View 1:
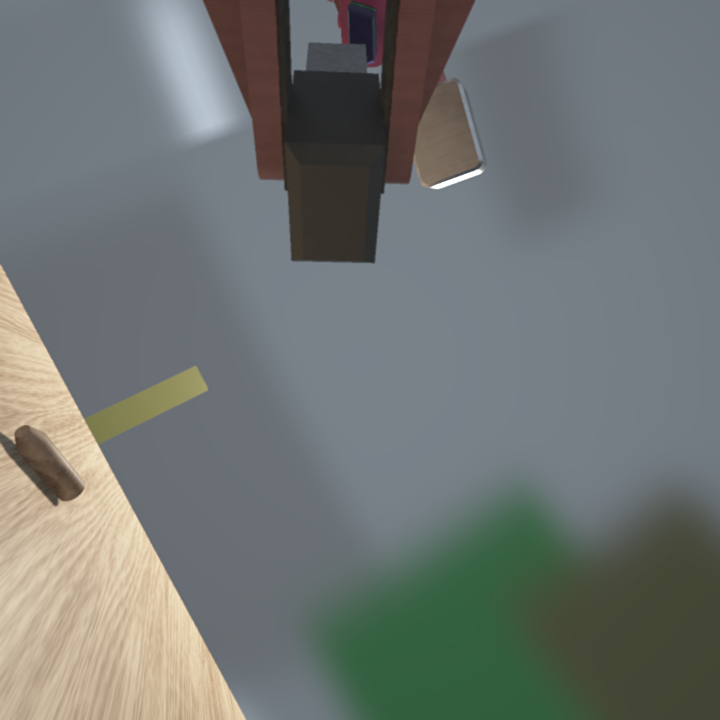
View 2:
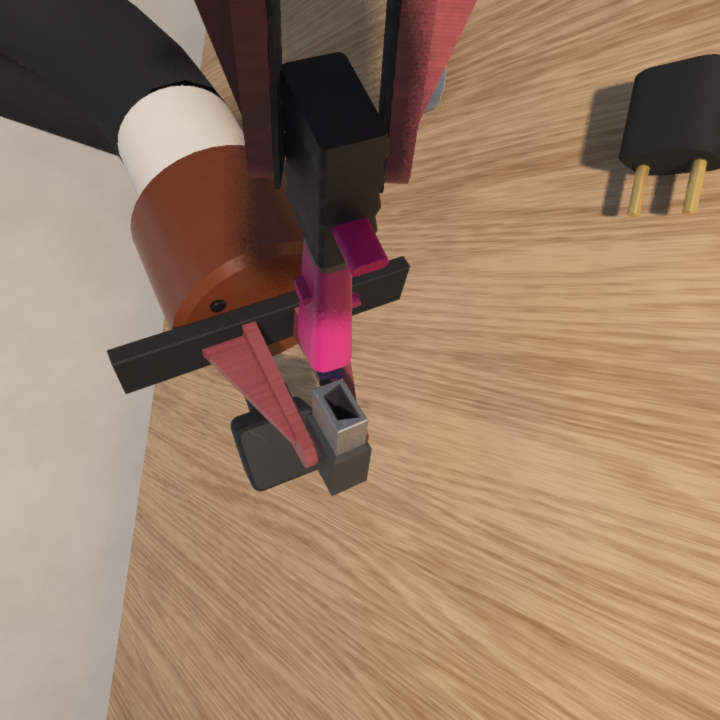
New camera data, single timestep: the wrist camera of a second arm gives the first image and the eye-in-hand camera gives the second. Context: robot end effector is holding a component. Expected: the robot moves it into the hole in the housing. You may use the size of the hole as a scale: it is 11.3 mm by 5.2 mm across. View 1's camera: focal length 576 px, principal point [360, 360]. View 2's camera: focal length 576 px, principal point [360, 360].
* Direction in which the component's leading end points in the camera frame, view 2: [-0.07, 0.43, 0.90]
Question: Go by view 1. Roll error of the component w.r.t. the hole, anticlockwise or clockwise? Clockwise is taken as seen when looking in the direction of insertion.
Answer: Clockwise
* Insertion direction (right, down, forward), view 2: [-0.06, 0.62, 0.78]
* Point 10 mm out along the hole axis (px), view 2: [341, 382]
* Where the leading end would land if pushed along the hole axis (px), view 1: [363, 84]
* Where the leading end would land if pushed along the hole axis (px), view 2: [322, 406]
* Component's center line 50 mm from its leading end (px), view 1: [373, 6]
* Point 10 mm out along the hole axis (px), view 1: [336, 65]
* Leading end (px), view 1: [361, 40]
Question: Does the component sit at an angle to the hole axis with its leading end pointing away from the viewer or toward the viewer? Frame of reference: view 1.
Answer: Toward
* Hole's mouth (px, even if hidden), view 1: [336, 90]
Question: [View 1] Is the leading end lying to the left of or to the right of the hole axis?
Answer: Right
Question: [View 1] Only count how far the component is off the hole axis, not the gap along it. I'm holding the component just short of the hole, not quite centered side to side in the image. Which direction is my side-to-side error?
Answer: Rightward.
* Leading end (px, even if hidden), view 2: [323, 364]
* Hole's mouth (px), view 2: [340, 404]
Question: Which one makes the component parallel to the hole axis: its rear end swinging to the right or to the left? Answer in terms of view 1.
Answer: Left
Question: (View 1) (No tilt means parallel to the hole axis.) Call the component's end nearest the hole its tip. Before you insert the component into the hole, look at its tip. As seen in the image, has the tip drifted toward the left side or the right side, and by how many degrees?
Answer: The left side, 5 degrees
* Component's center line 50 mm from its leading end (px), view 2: [328, 237]
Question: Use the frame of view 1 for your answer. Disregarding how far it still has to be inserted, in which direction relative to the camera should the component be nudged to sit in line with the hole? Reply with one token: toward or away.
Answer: away
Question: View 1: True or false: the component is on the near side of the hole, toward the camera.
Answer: True
